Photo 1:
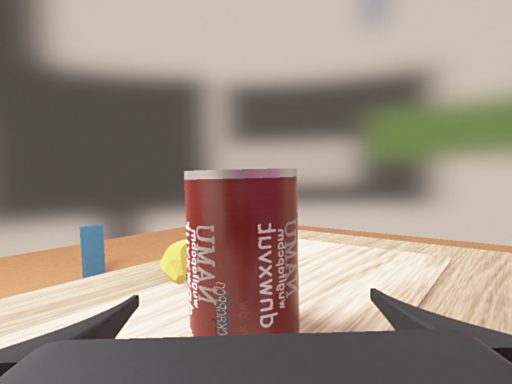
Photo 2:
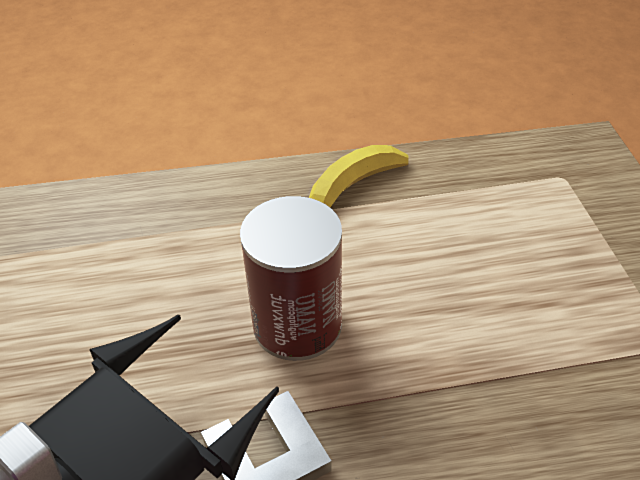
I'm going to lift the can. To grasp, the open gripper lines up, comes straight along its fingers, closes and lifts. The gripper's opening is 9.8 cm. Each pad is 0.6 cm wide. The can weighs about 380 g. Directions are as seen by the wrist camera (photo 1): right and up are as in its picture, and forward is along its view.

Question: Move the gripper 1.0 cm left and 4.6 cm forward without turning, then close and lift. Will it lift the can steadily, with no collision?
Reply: No

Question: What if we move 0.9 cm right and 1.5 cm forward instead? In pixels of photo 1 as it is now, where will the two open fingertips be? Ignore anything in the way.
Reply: (169, 289) and (376, 283)

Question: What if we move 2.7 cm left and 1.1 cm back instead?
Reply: (59, 309) and (309, 301)

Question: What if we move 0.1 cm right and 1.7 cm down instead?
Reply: (140, 341) and (371, 334)

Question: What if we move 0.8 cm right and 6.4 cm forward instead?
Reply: (189, 265) and (346, 261)
